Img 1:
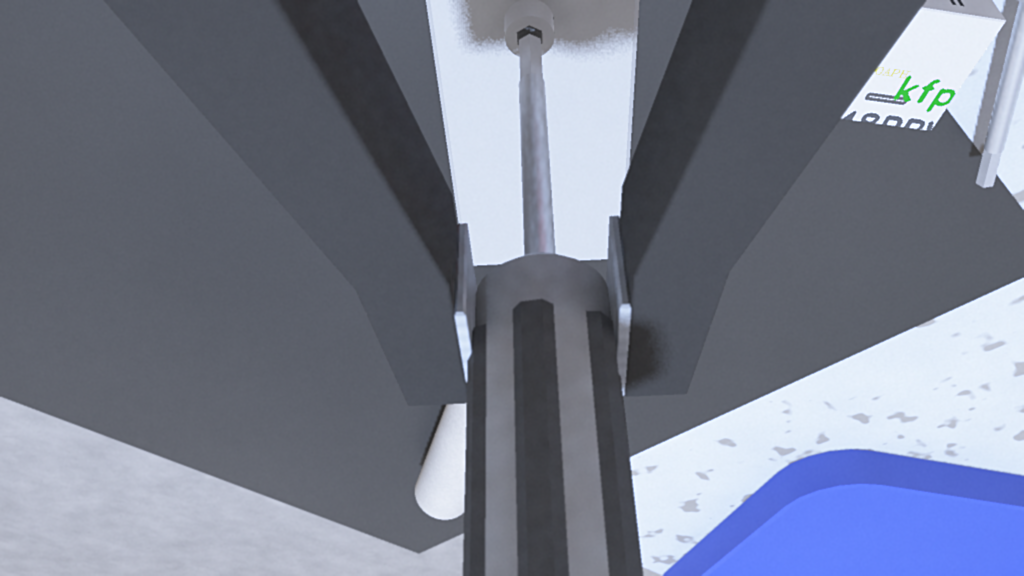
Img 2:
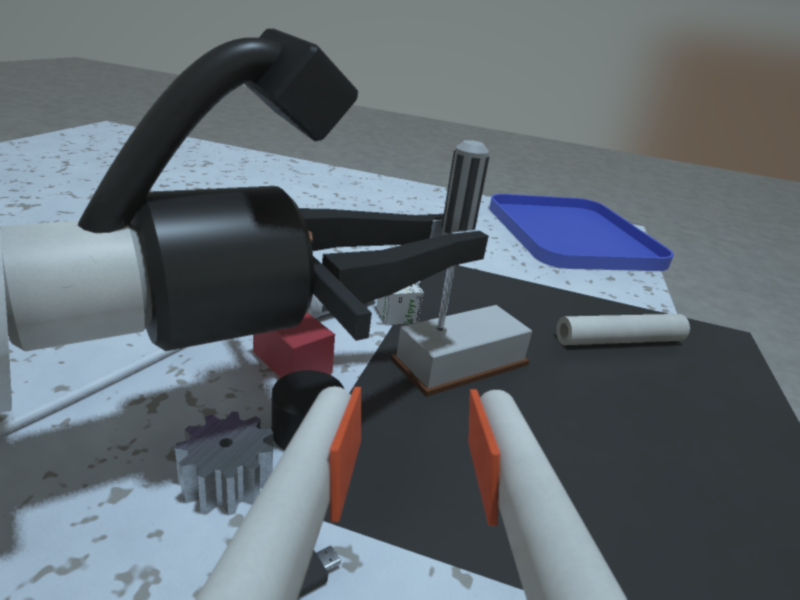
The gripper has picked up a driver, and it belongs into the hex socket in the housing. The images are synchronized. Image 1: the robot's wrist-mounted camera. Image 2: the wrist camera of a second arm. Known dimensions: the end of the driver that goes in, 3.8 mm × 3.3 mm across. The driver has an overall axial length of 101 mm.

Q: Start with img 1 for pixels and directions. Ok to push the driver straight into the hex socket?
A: Yes. It's lined up and straight, so guide it straight in.
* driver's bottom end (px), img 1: (529, 43)
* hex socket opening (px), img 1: (529, 37)
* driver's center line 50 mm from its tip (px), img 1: (541, 296)
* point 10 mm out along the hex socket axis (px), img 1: (531, 77)
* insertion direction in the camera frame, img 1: [-0.01, -0.76, 0.64]
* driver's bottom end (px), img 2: (440, 326)
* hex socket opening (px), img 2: (440, 329)
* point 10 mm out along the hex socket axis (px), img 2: (442, 313)
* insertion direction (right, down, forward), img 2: [-0.12, 0.87, 0.47]
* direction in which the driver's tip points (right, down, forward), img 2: [-0.12, 0.87, 0.47]
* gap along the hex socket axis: 1.6 mm
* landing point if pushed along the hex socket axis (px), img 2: (440, 329)
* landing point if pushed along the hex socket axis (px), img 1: (529, 37)

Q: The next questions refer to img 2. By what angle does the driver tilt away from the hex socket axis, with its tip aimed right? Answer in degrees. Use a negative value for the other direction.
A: 0
